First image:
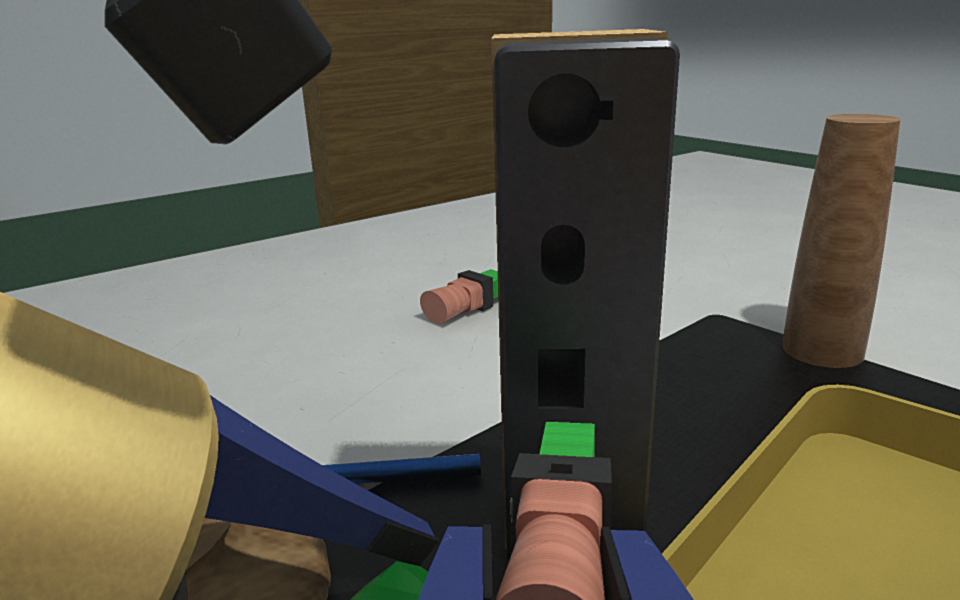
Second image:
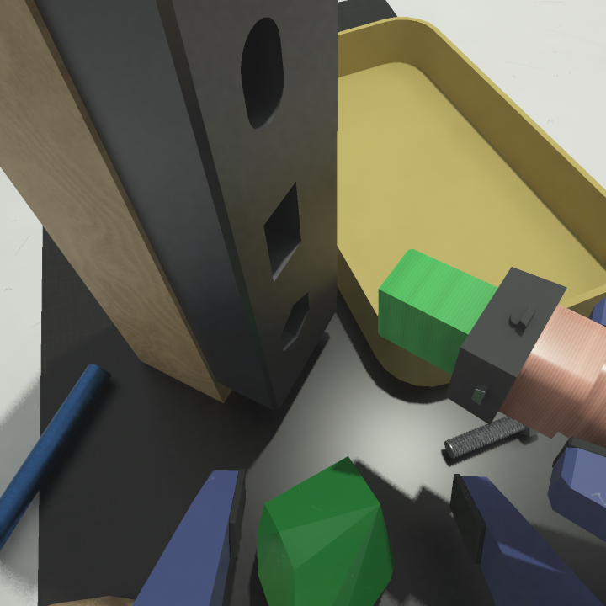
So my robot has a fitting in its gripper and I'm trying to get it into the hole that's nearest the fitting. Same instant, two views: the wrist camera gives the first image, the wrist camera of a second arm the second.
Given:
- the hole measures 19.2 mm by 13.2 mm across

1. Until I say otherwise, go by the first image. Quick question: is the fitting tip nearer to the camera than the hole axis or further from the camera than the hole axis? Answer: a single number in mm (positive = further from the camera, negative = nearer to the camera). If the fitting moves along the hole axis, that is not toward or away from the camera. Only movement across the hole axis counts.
7.2

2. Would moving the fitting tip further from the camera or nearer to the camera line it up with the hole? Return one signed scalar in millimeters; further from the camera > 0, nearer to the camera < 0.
-7.2

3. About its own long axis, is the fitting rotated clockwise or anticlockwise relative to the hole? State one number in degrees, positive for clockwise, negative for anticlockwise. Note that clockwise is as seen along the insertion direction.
-2

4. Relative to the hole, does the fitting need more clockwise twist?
Yes.

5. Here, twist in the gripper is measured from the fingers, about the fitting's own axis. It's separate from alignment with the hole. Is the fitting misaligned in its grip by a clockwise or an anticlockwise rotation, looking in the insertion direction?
Anticlockwise

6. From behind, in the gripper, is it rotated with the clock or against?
against

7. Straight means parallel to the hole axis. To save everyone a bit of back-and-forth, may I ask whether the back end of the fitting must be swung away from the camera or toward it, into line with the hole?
Away

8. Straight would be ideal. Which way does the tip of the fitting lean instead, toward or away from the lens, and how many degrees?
Away from the lens, 4°

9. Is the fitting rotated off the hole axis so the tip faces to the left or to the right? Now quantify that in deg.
Right, 8°

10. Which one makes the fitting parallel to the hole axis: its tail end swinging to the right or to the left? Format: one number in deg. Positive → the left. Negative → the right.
-8
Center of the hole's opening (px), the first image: x=561, y=379
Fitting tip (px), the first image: x=570, y=452
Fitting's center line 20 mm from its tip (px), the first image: x=564, y=499
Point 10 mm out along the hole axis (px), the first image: x=563, y=397
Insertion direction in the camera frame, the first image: [0.04, -0.38, 0.92]
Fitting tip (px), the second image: x=392, y=292
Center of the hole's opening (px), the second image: x=284, y=234
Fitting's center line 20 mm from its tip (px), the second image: x=480, y=337
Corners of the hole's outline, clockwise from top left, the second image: x=296, y=181, x=301, y=241, x=273, y=282, x=263, y=225
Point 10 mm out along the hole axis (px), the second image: x=325, y=250
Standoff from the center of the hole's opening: 25.3 mm
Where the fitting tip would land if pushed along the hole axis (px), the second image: x=288, y=252
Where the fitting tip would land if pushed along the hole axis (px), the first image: x=563, y=401

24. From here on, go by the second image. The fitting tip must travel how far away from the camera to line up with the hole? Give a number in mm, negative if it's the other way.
-6.4

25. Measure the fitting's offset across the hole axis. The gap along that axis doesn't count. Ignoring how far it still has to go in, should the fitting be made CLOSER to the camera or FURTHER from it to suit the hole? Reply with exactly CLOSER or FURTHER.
CLOSER
